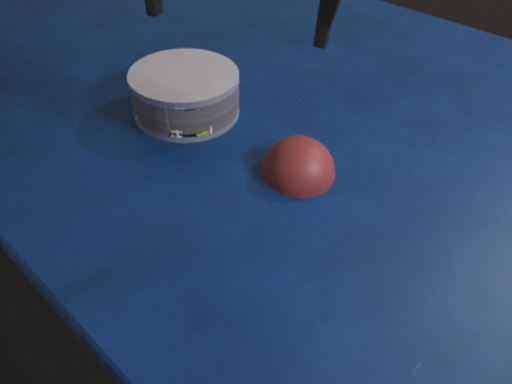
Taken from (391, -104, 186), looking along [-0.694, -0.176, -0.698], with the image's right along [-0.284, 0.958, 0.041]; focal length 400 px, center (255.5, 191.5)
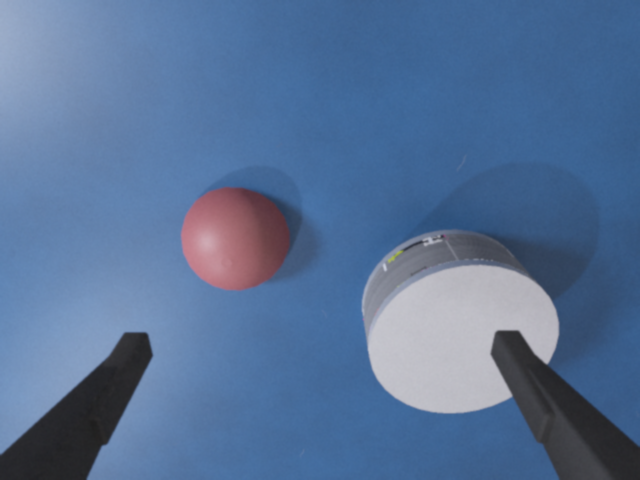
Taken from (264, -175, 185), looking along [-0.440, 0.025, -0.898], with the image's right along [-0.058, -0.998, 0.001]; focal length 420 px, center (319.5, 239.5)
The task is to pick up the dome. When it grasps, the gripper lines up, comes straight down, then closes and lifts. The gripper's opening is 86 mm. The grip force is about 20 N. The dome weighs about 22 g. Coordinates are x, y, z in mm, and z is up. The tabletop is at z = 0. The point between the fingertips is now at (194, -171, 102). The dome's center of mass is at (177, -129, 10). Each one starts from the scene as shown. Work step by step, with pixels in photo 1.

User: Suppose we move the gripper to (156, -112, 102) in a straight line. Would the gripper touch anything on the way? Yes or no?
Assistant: Path of the gripper's tip: (234, 28) to (356, 19)
Height above the table: 102 mm to 102 mm
Nothing is in the way.
Answer: No

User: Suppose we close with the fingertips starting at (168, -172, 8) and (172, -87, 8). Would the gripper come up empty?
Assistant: Open fingertips: (243, 143) and (361, 173)
Their height above the table: 8 mm
Way in: clear.
The fingers overlap it by 18 mm from their tips.
Width at the pads: 47 mm
Once gripped, the pads press on it about 25° from head-on.
Weight: about 22 g
Center of mass: (299, 161), 7 mm horizontally from the middle of where it's gripped
The pads can hold that.
Answer: No.

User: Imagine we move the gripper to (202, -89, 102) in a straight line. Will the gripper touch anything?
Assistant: Path of the gripper's tip: (234, 28) to (393, 62)
Height above the table: 102 mm to 102 mm
Nothing is in the way.
Answer: No.
